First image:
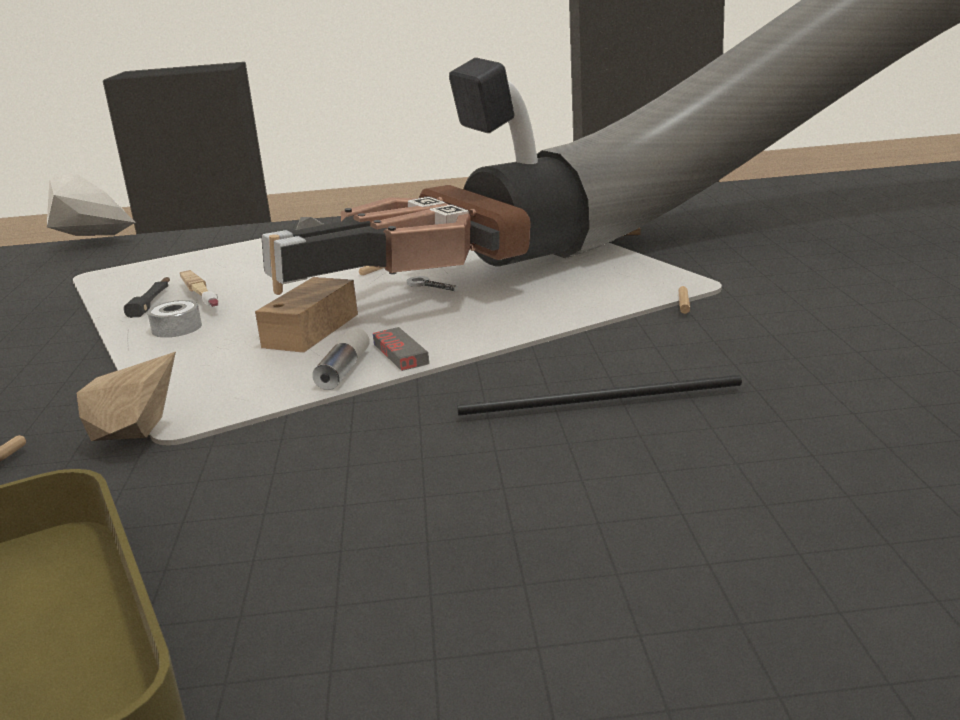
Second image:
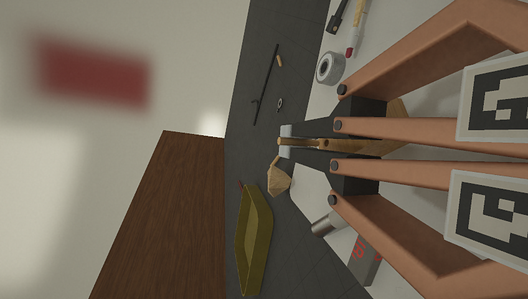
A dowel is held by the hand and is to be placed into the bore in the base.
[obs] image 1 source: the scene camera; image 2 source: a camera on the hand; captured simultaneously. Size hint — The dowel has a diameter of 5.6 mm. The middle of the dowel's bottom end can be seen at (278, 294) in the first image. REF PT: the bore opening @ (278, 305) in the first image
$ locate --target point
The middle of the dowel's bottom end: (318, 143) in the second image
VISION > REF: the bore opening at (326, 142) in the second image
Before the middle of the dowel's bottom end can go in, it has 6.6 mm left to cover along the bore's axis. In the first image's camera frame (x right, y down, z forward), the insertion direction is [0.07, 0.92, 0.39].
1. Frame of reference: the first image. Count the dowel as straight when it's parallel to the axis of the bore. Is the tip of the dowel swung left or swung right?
It's swung left.
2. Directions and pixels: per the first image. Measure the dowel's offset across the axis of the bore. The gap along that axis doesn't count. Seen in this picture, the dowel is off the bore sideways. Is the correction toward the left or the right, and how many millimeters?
Toward the left, 0.9 mm
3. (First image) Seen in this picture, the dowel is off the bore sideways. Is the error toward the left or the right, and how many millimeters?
Toward the right, 0.9 mm
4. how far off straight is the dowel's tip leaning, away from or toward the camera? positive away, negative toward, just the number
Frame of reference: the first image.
+2.2°
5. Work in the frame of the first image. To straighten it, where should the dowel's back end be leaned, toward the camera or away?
It should be leaned away from the camera.
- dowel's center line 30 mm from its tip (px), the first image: (274, 242)
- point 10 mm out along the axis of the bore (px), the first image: (275, 288)
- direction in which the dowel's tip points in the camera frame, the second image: [0.94, 0.04, 0.34]
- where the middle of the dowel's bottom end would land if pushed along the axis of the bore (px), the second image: (326, 144)
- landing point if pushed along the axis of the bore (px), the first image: (280, 305)
